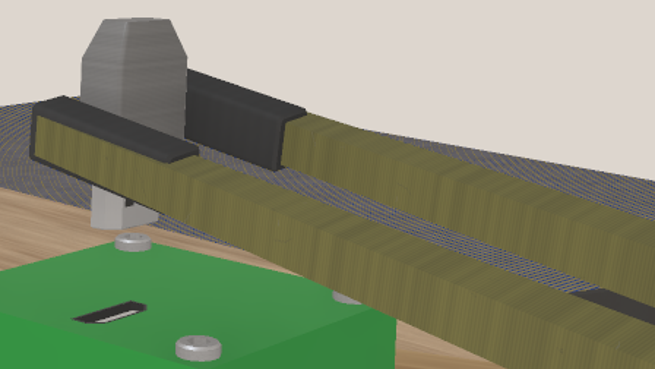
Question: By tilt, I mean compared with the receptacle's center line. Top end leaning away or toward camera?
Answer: away
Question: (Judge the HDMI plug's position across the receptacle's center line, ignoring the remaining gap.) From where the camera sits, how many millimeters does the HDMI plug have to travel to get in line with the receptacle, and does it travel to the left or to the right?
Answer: 2 mm, to the left
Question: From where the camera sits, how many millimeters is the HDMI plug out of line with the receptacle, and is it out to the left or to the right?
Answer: 2 mm, to the right
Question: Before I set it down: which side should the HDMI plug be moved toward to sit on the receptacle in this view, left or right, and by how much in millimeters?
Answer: Left, 2 millimeters
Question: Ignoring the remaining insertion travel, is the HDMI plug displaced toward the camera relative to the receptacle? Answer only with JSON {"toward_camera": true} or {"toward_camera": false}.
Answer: {"toward_camera": true}
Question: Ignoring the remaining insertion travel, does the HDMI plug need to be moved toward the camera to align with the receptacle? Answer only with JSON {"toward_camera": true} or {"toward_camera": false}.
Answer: {"toward_camera": false}
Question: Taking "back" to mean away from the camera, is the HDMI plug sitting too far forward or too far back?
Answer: too far forward
